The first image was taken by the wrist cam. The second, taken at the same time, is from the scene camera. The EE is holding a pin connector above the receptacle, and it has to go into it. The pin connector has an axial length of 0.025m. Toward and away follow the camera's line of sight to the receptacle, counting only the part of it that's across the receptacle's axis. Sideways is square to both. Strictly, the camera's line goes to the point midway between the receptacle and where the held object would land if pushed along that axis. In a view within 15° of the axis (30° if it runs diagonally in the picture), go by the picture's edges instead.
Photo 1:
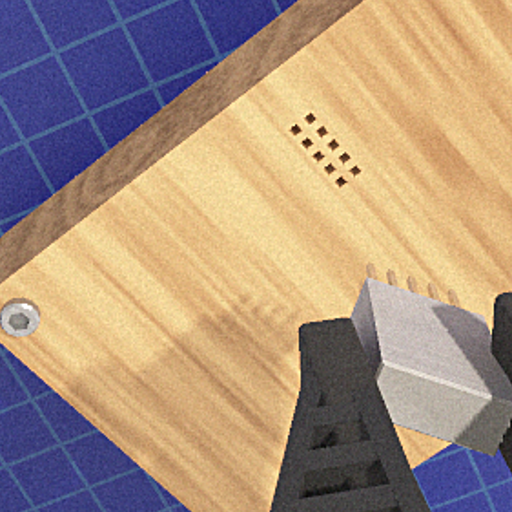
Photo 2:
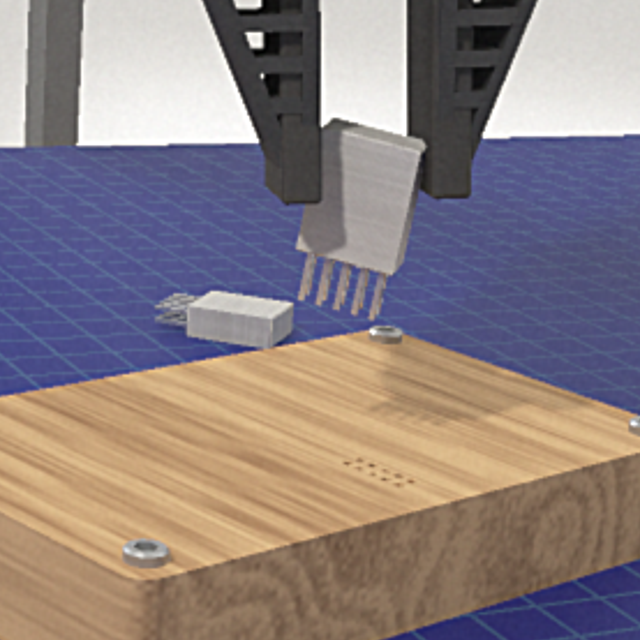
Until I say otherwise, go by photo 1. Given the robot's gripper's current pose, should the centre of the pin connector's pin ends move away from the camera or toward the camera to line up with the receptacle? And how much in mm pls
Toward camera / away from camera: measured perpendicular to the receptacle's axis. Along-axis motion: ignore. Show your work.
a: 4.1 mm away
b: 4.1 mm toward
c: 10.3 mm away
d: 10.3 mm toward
Photo 1: tip at (406, 288), receptacle at (325, 151)
Photo 2: tip at (338, 306), receptacle at (379, 471)
Let g be the gap along the axis, d the offset away from photo 1's camera, and s the offset to the right in photo 1
s ≈ 3.3 mm
In photo 1 it looks 18.4 mm out along the axis: 0.45 g + 0.89 d - 0.03 s = 18.4
In photo 2 it looks 22.1 mm out along the axis: 0.95 g + 0.29 d - 0.16 s = 22.1
Solving: g = 20.7 mm, d = 10.3 mm
Answer: d
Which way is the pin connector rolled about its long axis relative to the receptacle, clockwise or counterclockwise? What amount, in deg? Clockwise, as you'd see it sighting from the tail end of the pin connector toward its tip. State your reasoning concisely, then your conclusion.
Across its tip, its midline runs from (363, 274) to (449, 302)
Matched to the receptacle, that would run from (378, 254) to (433, 321)
So it's rolled about 32° counterclockwise
Answer: 32° counterclockwise
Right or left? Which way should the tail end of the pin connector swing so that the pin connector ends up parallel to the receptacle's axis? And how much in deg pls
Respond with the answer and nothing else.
4° right
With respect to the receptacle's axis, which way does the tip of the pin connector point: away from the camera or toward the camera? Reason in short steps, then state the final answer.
If it were straight, the pin connector would be seen about 36° from end-on
It's seen about 28° from end-on
Its tail end leans 36 - 28 = 8° toward the camera, so its tip points away from the camera
Answer: away
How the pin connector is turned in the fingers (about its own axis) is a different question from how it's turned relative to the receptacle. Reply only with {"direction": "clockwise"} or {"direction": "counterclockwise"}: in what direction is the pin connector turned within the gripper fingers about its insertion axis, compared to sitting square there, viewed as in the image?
{"direction": "clockwise"}
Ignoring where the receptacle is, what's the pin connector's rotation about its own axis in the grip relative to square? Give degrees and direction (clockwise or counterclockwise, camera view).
24° clockwise
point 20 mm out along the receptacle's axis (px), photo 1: (351, 224)
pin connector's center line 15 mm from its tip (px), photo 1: (424, 355)
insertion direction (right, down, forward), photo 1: [-0.05, -0.38, 0.92]
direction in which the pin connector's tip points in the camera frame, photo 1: [0.06, -0.28, 0.96]
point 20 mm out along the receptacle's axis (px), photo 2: (393, 331)
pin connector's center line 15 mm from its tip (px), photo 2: (361, 202)
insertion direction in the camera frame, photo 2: [-0.07, 0.93, 0.37]
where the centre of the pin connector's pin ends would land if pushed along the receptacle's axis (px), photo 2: (325, 449)
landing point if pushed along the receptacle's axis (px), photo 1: (372, 204)
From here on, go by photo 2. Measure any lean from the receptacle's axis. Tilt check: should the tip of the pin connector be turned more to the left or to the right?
right
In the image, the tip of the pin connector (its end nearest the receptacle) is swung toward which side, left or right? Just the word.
left
